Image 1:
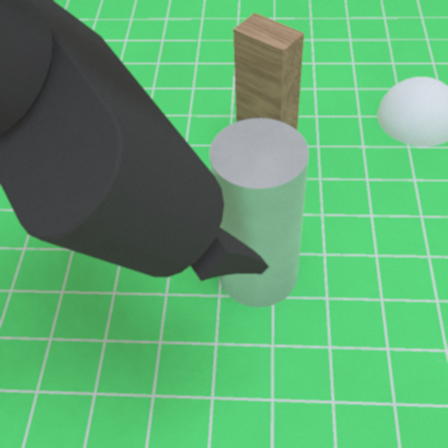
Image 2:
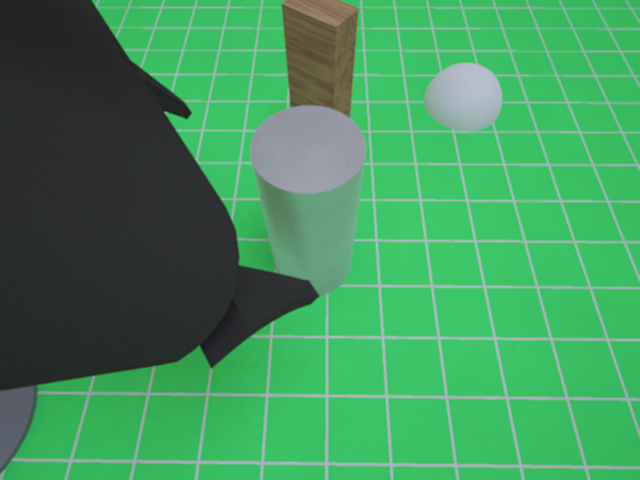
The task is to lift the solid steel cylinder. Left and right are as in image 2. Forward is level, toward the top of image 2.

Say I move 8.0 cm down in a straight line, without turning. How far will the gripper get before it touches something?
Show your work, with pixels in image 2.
Path of the gripper's tip: [240, 189] to [263, 270]
Height above the table: 10.3 cm to 2.3 cm
Nothing is in the way.
Answer: All the way
